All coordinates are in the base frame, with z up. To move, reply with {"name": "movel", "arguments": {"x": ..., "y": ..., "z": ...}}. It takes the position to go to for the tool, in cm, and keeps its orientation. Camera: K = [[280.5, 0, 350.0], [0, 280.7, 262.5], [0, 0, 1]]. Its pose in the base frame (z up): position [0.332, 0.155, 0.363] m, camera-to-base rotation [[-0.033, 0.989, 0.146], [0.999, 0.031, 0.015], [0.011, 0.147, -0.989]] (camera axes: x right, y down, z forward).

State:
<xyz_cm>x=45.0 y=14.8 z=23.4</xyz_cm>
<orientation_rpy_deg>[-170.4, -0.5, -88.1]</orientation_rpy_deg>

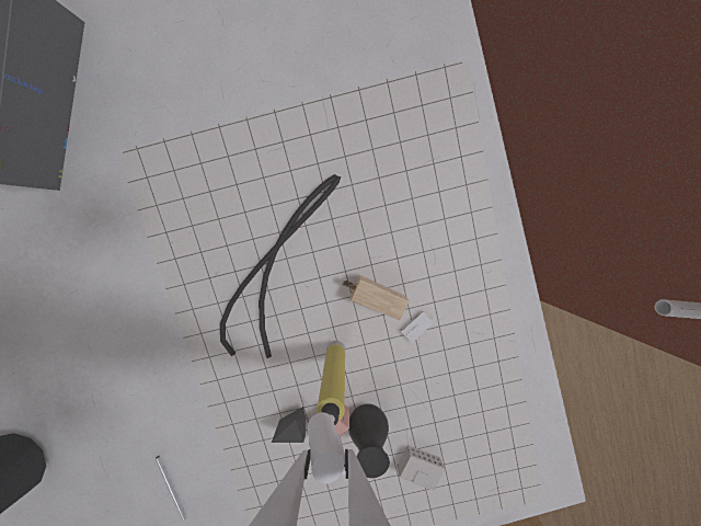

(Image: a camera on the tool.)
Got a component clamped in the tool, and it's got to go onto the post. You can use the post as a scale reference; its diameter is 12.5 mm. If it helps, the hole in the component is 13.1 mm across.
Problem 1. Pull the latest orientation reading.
[-170.4, -0.5, -88.1]
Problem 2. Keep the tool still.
{"name": "movel", "arguments": {"x": 45.0, "y": 14.8, "z": 23.4}}
